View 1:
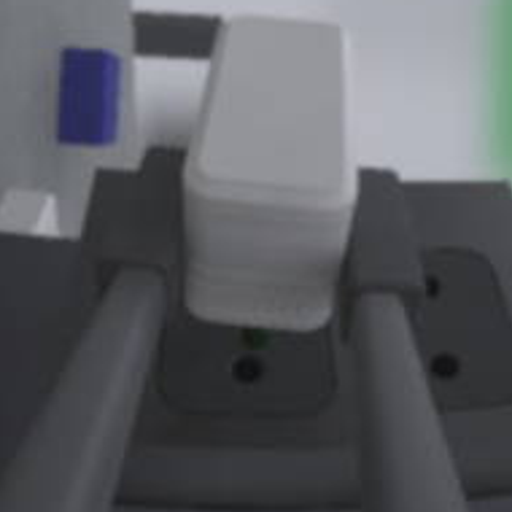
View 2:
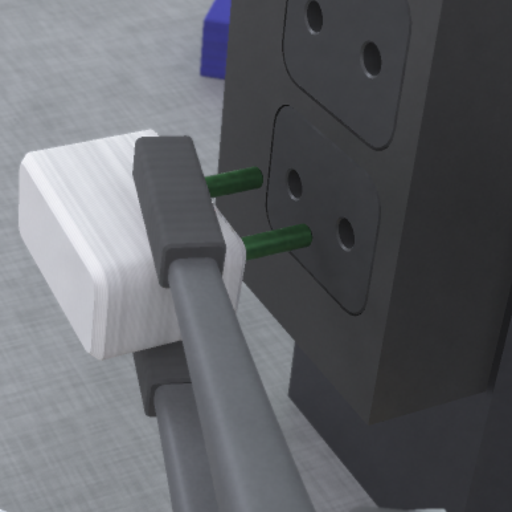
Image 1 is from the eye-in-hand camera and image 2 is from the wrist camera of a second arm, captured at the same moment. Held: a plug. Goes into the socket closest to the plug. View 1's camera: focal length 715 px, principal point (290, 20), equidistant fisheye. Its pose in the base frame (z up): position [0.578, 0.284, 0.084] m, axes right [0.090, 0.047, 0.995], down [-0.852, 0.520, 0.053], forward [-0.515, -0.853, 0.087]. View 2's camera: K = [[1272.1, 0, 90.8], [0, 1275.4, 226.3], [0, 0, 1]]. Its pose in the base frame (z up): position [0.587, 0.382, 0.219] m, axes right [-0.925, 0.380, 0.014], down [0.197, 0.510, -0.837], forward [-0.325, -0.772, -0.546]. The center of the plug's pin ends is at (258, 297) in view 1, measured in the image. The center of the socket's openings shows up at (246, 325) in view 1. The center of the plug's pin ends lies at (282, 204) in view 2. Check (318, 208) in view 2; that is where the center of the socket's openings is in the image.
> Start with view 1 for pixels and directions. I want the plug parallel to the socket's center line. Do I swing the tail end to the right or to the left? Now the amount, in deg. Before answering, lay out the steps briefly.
Tip at (258, 297)
30 mm back along its center line: (270, 177)
If it were straight, that would be at (270, 177)
The difference has a component of 0.0 px to the left
At about 6.74 px/mm, that's 0.0 / 6.74 = 0.0 mm
Its tail end leans asin(0.0 / 30) = 0° that way
Final answer: 0 degrees
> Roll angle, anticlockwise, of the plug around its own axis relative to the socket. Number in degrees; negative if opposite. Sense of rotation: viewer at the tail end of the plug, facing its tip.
-5
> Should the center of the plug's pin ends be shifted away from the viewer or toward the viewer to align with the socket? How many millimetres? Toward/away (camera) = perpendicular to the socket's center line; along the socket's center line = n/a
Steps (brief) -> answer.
View 1: tip at (258, 297), socket at (246, 325)
View 2: tip at (282, 204), socket at (318, 208)
Let g be the gap along the axis, d the offset away from view 1's camera, and s the offset to the right in view 1
s ≈ 1.7 mm
In view 1 it looks 5.2 mm out along the axis: 0.56 g + 0.83 d - 0.01 s = 5.2
In view 2 it looks 6.3 mm out along the axis: 0.87 g + 0.36 d - 0.32 s = 6.3
Solving: g = 7.3 mm, d = 1.4 mm
Final answer: toward, 1.4 mm
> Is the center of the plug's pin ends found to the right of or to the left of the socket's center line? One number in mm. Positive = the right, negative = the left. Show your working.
Tip at (258, 297), socket at (246, 325)
Gap along the axis ≈ 7.3 mm
Pushed straight in, it lands at (256, 320)
Its miss has a component of 9.1 px to the right
Scale that way ≈ 5.46 px/mm
Offset = 9.1 / 5.46 = 1.7 mm
Final answer: 1.7
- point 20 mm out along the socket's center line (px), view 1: (252, 257)
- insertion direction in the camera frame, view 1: [-0.09, 0.85, 0.52]
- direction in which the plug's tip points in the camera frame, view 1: [-0.09, 0.85, 0.52]
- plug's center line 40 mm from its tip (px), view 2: (88, 247)
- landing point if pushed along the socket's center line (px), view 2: (316, 197)
